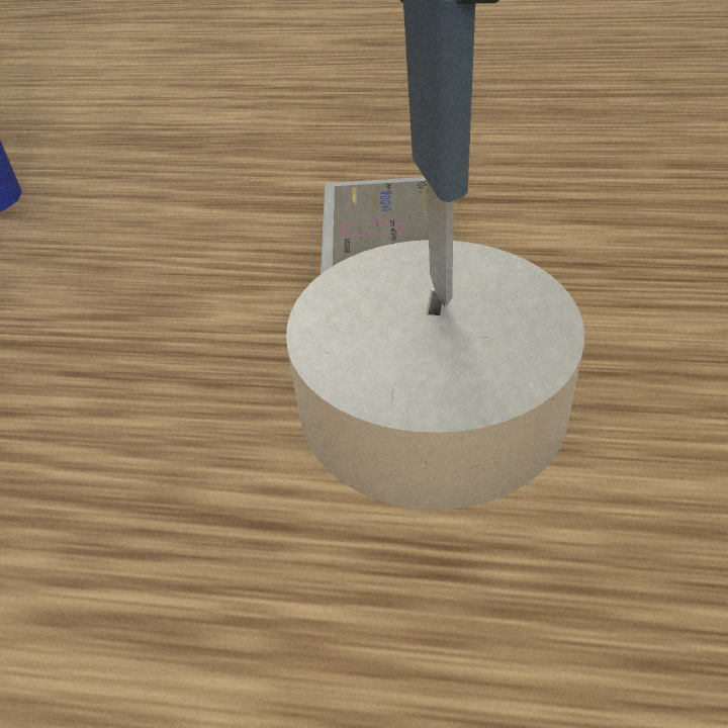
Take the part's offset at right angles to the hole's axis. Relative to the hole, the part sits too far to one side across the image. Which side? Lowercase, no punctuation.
right

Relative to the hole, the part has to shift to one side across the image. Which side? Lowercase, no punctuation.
left

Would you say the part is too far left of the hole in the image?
No

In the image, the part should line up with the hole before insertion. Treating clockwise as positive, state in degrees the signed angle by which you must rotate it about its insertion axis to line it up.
+32°

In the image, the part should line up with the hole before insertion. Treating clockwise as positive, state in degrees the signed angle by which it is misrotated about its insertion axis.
-32°

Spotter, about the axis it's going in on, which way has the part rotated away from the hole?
Counterclockwise

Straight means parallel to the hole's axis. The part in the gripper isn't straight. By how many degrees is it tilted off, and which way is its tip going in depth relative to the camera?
19°, tip away from the camera

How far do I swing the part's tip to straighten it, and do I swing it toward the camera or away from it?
19°, toward the camera
